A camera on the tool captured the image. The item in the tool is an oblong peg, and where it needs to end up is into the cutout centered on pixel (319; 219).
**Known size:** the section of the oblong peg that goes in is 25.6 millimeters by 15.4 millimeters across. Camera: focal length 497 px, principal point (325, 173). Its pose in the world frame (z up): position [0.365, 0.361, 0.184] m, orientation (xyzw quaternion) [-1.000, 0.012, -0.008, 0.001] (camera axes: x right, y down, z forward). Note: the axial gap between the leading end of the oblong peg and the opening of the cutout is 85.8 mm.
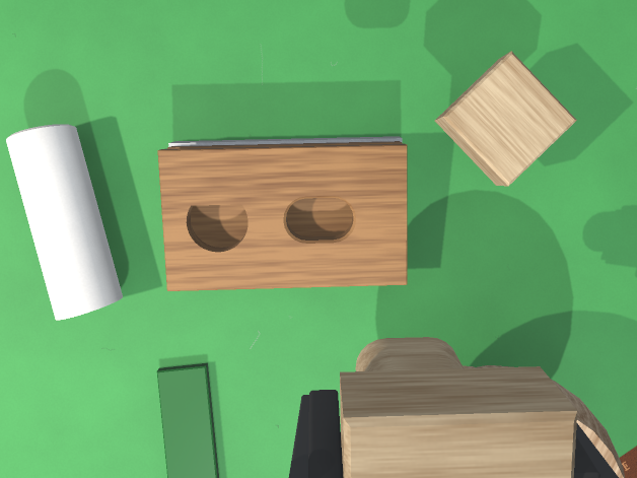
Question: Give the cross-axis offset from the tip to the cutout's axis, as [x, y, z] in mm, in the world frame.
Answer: [-20.6, 17.3, 2.5]
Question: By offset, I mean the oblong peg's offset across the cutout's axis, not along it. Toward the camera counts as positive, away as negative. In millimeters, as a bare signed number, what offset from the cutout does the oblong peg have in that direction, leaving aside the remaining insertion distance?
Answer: -21.1
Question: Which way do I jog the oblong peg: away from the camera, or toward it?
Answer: toward
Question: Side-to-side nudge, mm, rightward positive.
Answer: -16.9 mm
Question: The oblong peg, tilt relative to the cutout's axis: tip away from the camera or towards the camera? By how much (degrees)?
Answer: 0.0°
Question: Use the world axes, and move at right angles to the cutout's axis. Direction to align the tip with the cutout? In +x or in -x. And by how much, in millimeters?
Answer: -x, 20.6 mm
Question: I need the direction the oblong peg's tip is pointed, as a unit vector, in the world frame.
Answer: [0.00, 0.14, -0.99]
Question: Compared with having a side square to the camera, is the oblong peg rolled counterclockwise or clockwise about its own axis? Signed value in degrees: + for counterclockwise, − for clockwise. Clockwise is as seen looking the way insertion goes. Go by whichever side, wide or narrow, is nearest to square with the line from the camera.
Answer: -17.7
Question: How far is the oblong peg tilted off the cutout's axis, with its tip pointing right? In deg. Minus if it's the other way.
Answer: 0.2
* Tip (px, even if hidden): (406, 365)
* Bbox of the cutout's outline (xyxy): [286, 198, 353, 241]
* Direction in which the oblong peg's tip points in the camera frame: [-0.02, -0.14, 0.99]
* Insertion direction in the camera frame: [-0.02, -0.14, 0.99]
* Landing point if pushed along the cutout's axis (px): (369, 259)
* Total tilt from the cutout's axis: 0.2°
